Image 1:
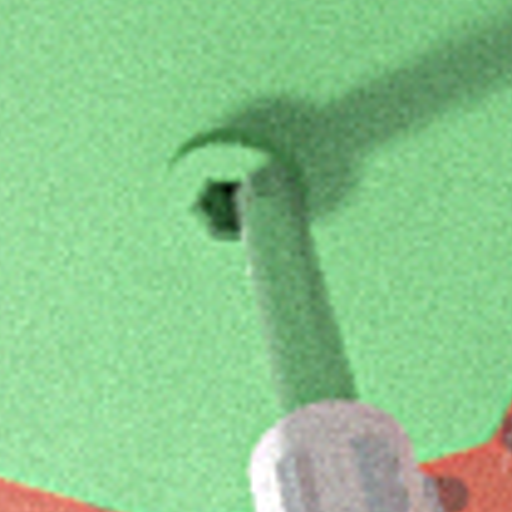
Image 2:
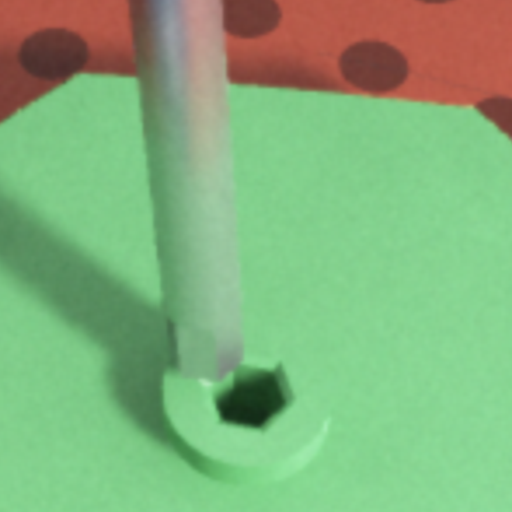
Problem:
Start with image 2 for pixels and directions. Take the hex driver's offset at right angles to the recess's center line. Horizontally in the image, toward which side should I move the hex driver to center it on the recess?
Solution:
The right.
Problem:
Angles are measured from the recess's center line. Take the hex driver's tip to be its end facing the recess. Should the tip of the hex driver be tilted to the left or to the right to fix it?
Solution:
The tip should be tilted to the left.
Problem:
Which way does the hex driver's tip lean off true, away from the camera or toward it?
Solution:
Toward
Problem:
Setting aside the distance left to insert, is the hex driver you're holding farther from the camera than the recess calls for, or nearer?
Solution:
Farther
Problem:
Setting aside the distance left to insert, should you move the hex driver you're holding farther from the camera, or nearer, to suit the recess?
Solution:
Nearer
